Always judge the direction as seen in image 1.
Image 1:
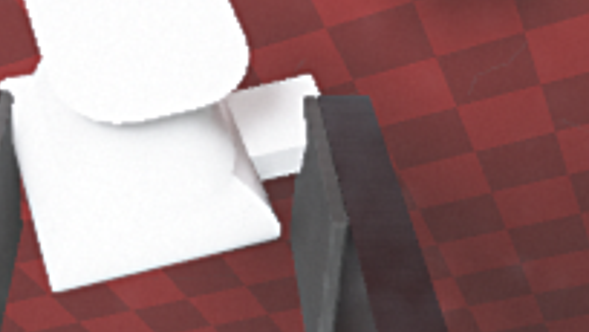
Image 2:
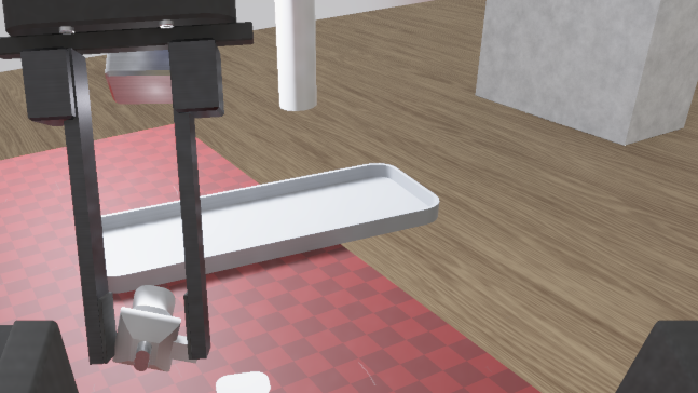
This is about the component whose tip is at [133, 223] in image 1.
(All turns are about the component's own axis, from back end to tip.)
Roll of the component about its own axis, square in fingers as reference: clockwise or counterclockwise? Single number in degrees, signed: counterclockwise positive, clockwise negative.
+17
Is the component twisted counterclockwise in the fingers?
Yes
